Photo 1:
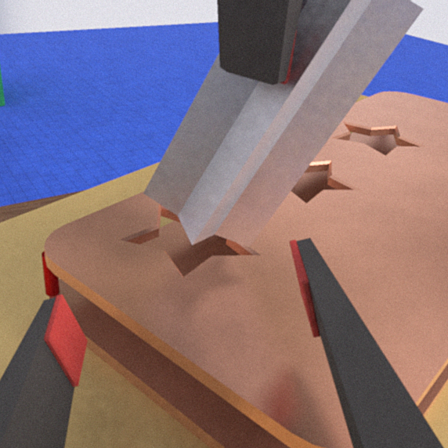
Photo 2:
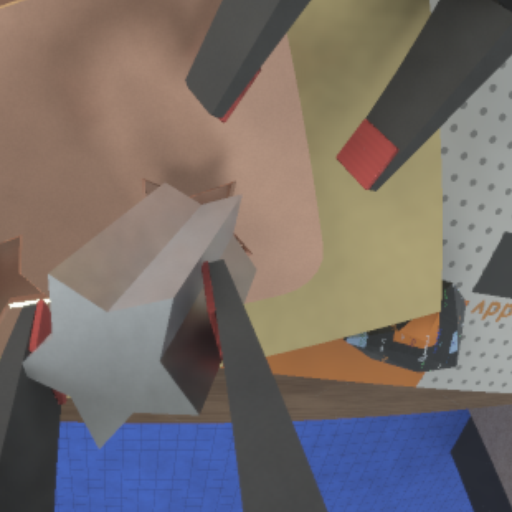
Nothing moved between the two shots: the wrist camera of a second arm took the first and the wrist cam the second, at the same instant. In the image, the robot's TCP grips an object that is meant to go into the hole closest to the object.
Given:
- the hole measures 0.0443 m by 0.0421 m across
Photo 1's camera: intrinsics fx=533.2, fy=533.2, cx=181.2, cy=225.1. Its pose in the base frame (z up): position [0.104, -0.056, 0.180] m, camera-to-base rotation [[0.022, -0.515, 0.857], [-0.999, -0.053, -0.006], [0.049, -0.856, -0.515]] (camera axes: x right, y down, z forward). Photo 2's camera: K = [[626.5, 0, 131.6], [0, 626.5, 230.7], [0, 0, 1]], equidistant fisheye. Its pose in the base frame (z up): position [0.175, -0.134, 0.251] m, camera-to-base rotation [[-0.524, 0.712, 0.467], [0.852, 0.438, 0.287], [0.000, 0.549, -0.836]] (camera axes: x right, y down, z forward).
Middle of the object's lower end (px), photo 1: [199, 210]
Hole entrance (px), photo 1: [191, 235]
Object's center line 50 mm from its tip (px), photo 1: [284, 75]
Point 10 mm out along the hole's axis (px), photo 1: [193, 210]
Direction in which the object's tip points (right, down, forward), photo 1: [-0.45, 0.72, 0.53]
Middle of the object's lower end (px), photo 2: [197, 239]
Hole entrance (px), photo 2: [184, 234]
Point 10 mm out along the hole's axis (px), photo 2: [186, 251]
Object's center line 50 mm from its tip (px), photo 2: [151, 302]
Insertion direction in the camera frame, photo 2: [0.00, -0.55, 0.84]
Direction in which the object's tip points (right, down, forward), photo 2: [0.31, -0.27, 0.91]
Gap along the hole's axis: 14.3 mm
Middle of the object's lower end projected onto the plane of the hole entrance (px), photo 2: [194, 214]
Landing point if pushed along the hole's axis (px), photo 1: [196, 247]

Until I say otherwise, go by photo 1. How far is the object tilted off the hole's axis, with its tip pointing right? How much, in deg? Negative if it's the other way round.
-24

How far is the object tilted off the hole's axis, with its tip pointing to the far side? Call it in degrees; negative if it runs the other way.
3

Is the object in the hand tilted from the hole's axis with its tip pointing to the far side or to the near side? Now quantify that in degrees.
Far side, 3°

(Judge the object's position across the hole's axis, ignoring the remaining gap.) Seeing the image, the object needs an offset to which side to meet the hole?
The left

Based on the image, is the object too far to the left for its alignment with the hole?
No

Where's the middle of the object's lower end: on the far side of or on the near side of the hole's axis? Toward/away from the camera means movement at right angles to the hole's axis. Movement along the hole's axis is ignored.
Near side
